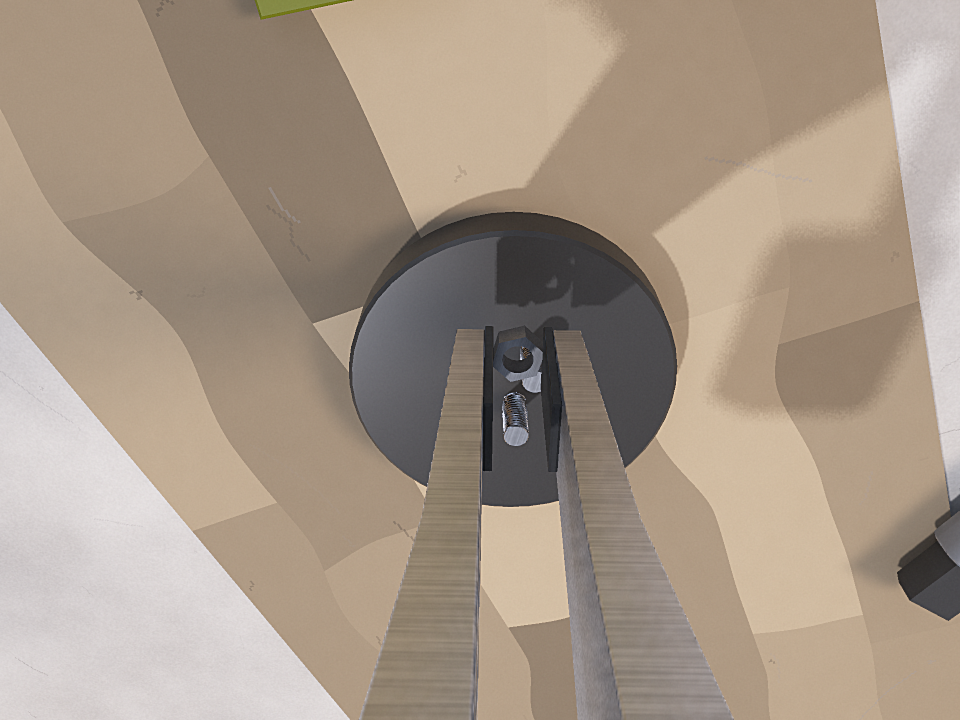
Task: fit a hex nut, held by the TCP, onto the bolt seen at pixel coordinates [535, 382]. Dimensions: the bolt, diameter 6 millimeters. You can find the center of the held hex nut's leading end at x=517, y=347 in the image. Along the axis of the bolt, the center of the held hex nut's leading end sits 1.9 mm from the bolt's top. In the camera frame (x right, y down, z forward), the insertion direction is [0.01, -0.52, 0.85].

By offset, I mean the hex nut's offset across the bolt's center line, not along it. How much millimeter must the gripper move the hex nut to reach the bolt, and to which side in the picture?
3 mm to the right

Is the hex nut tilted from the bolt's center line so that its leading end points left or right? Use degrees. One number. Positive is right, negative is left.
0

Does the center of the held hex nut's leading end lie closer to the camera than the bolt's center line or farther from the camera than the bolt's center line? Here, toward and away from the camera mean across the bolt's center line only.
Closer

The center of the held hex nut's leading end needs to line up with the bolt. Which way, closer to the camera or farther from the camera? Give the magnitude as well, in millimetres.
Farther, 10 mm
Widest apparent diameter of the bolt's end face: 27 px
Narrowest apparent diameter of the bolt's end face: 22 px
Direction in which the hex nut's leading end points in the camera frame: [0.01, -0.52, 0.85]
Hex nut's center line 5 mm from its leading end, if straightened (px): x=517, y=359
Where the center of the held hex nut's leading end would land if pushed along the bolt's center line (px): x=516, y=342
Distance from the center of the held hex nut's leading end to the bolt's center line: 11 mm
